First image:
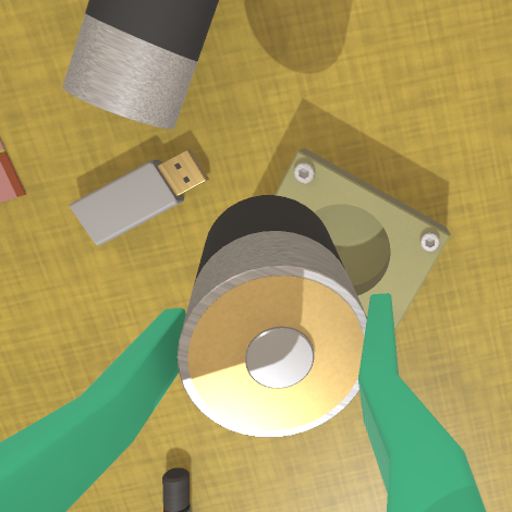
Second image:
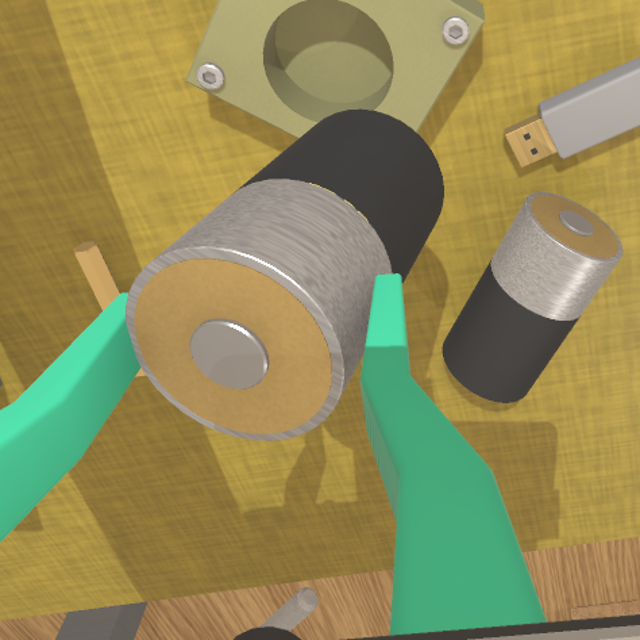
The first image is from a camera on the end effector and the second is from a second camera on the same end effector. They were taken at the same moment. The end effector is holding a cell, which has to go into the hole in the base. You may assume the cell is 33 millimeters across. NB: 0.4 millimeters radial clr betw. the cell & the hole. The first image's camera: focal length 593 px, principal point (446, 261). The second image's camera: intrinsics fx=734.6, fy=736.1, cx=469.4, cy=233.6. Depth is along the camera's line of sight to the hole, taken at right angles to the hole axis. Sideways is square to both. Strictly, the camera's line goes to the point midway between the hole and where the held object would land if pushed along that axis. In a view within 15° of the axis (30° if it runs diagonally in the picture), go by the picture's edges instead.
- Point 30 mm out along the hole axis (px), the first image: (333, 272)
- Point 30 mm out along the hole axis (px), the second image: (309, 109)
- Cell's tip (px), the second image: (369, 183)

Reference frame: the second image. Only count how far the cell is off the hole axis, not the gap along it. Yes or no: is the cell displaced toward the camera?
No

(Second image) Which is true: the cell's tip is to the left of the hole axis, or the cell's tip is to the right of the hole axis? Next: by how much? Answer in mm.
Right, 17.1 mm

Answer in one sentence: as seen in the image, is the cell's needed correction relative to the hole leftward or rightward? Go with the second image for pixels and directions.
Its needed correction is leftward.
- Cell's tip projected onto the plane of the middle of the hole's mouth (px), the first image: (298, 225)

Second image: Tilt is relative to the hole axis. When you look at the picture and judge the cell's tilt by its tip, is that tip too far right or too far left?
The tip is too far right.

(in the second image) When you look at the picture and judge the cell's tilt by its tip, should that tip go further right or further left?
The tip should go further left.
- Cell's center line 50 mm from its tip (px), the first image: (277, 330)
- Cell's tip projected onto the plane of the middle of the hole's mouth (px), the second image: (387, 99)
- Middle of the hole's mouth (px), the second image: (328, 64)
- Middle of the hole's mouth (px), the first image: (342, 251)
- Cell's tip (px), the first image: (270, 255)
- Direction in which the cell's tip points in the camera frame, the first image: [-0.30, -0.30, 0.91]

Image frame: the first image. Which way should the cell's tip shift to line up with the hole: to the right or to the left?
Right

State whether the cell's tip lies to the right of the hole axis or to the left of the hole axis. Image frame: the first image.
Left
